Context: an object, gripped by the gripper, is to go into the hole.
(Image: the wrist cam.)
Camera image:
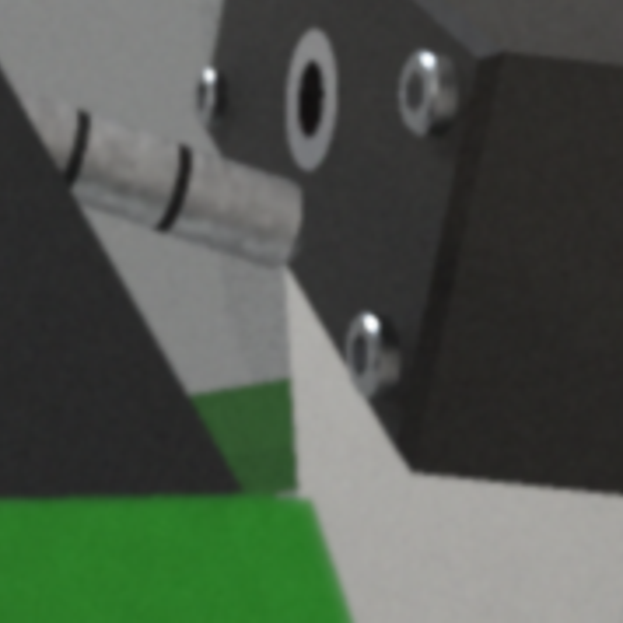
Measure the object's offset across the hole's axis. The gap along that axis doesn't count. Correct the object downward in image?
No
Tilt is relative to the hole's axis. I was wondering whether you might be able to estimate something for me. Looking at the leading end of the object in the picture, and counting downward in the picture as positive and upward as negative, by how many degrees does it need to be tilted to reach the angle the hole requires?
-12°
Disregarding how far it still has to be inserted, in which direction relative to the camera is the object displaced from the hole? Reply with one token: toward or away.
toward
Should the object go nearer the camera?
No
